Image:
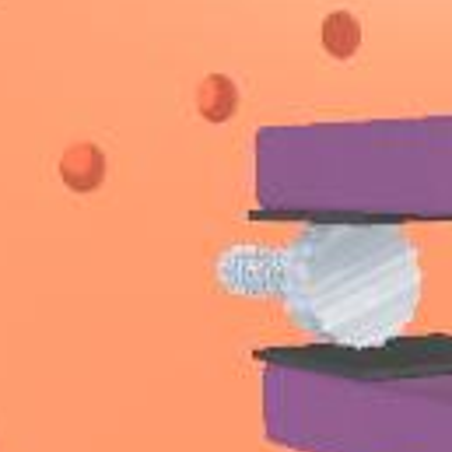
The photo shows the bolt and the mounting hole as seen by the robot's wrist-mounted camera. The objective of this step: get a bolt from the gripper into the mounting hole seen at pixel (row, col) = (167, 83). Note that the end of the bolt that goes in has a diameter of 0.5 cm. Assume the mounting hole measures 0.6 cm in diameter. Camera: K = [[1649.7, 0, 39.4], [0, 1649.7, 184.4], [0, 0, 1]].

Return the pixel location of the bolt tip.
(238, 269)

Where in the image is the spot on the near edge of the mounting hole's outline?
(59, 166)

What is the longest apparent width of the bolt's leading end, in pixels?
47

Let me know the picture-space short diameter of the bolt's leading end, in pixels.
41

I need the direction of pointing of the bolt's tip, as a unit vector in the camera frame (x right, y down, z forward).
[-0.37, 0.00, 0.93]

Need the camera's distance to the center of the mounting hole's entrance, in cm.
18.6 cm

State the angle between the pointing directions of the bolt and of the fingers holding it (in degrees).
0

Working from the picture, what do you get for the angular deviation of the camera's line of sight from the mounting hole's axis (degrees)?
27

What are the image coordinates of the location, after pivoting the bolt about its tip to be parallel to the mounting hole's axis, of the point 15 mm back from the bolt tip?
(322, 276)

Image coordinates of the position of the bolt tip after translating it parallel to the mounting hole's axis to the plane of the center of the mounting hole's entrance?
(137, 262)

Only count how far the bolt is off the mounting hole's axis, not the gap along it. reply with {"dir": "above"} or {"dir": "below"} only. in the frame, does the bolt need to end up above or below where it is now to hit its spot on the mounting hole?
{"dir": "above"}

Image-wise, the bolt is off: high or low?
Low

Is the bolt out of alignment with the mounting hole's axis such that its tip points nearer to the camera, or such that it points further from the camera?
further

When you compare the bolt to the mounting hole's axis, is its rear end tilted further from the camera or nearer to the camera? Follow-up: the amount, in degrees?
3° nearer

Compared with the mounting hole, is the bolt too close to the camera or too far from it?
Too far

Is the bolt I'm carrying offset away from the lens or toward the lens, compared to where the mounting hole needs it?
It's offset away from the lens.
